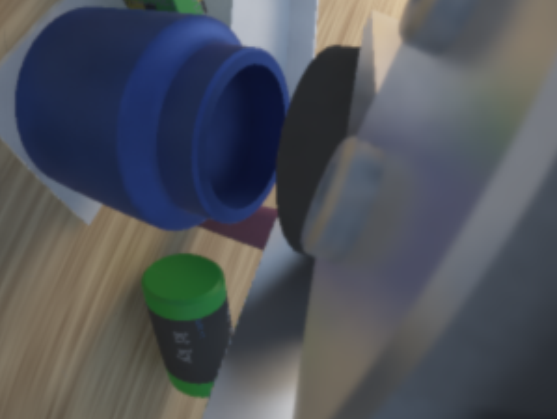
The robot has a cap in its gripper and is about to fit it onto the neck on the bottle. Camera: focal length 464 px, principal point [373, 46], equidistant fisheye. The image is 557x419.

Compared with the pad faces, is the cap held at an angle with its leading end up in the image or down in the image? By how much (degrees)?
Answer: Hard to tell from this view: probably between 6° up and 51° down. I'd look again from closer, or from another side.

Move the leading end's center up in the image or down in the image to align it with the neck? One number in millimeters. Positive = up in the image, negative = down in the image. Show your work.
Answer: Leading end at [326, 150], neck at [250, 137]
Gap along the axis ≈ 24.8 mm
Pushed straight on, it lands at [250, 136]
Its miss has a component of 1.4 px up in the image
Scale that way ≈ 3.3 px/mm
Offset = 1.4 / 3.3 = 0.4 mm
=> -0.4

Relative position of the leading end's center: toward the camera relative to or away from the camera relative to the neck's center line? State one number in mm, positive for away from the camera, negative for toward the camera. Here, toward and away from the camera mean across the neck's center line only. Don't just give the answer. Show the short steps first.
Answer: Leading end at [326, 150], neck at [250, 137]
Gap along the axis ≈ 24.8 mm
Pushed straight on, it lands at [250, 136]
Its miss has a component of 0.2 px toward the camera
Scale that way ≈ 1.66 px/mm
Offset = 0.2 / 1.66 = 0.1 mm
=> -0.1

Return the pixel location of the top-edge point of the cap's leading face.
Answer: [344, 48]
